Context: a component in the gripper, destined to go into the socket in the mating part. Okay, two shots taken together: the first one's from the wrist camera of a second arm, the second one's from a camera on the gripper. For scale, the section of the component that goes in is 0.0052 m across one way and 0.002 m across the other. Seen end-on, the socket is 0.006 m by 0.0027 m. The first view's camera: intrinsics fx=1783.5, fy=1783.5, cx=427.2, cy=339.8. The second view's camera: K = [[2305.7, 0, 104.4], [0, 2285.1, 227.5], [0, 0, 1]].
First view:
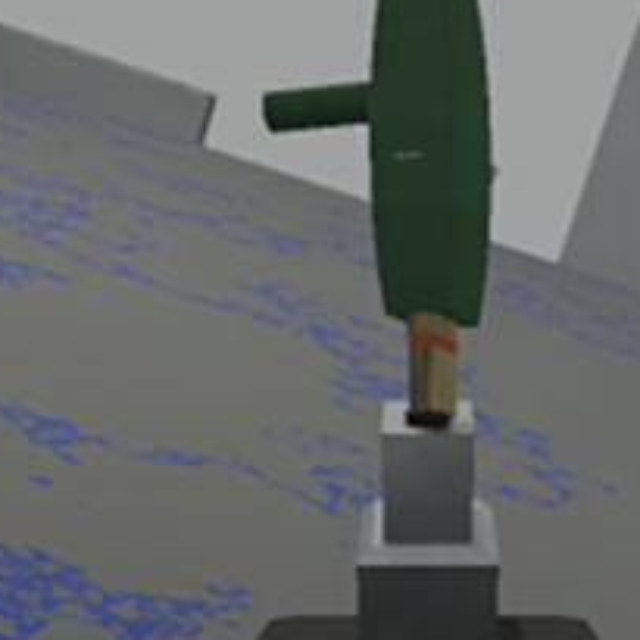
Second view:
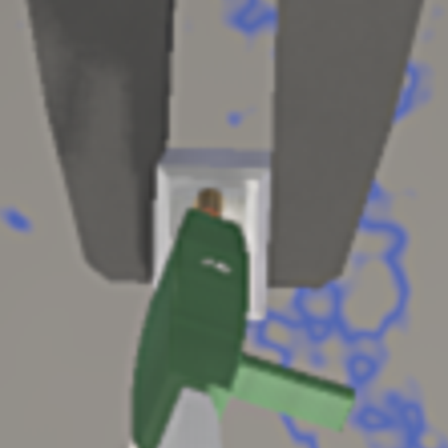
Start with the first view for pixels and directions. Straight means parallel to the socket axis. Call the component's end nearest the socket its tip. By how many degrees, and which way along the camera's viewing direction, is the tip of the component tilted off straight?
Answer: 20° toward the camera

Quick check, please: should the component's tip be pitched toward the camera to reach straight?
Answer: No

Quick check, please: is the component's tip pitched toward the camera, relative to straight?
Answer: Yes

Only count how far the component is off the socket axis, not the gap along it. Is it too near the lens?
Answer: Yes

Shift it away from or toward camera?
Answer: Away
